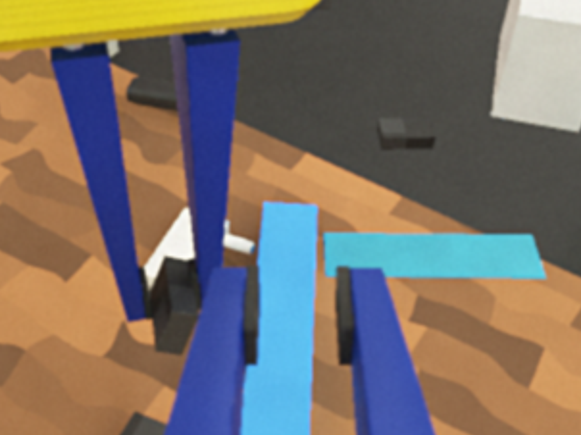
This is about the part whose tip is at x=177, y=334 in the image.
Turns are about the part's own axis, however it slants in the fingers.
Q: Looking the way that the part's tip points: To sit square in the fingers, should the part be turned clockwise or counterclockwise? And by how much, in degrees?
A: 23.8° clockwise
